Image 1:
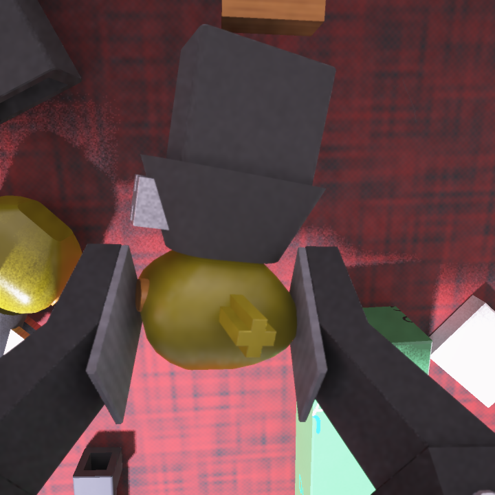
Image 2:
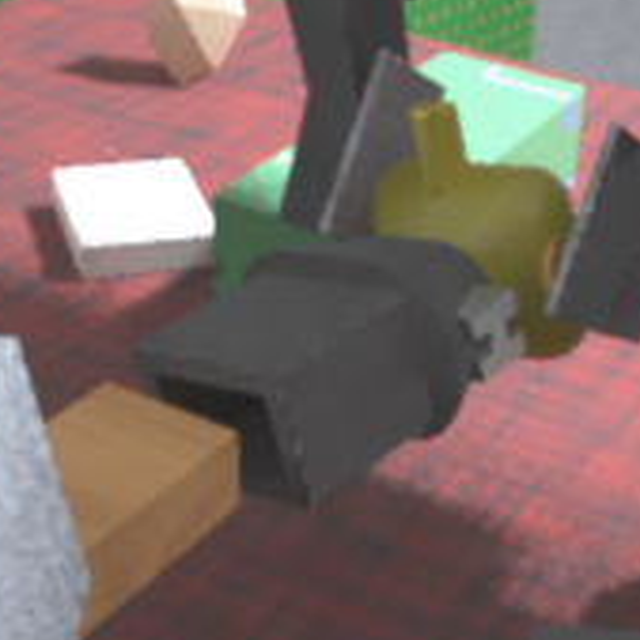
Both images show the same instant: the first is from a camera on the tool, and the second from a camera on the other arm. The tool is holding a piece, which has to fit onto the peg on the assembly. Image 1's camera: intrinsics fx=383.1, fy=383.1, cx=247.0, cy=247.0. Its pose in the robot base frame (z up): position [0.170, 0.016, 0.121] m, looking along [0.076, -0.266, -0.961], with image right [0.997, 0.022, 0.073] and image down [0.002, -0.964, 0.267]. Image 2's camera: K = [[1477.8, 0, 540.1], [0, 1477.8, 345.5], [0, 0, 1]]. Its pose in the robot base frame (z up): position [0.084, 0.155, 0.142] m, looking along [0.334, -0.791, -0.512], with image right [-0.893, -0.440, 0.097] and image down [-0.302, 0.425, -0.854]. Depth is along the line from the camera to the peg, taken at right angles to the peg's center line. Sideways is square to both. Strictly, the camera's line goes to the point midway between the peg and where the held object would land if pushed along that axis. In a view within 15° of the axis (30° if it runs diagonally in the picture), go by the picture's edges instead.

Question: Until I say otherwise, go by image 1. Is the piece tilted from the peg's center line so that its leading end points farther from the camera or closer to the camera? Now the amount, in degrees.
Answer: 6° farther
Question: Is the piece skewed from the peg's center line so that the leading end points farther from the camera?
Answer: Yes
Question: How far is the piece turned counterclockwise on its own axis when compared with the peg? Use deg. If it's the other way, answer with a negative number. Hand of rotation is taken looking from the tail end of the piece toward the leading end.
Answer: -16
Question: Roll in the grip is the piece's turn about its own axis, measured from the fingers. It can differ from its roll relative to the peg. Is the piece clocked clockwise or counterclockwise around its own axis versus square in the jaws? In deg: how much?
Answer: 18° clockwise
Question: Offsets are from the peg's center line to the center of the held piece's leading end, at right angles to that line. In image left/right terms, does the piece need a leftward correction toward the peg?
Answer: No
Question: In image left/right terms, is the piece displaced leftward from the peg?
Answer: Yes
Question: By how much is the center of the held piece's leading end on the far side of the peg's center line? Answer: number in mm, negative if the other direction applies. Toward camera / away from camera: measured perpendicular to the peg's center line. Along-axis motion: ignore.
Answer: -0.4
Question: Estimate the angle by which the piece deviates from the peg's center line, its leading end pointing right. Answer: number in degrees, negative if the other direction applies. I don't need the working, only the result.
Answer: +9
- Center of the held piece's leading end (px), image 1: (256, 58)
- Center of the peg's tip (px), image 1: (269, 27)
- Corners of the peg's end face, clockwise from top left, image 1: (221, 16), (324, 21), (311, 36), (221, 32)
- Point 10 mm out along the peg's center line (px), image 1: (267, 81)
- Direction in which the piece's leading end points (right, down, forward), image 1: [0.18, -0.97, -0.17]
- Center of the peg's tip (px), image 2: (172, 443)
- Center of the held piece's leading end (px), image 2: (219, 427)
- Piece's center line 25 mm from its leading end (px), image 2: (354, 339)
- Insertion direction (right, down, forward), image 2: [-0.44, 0.42, -0.79]
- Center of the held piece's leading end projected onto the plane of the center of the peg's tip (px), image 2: (190, 449)
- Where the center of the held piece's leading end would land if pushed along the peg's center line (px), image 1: (257, 26)
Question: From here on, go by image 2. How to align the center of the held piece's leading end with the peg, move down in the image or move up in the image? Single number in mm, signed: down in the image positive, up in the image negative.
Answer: -1.8
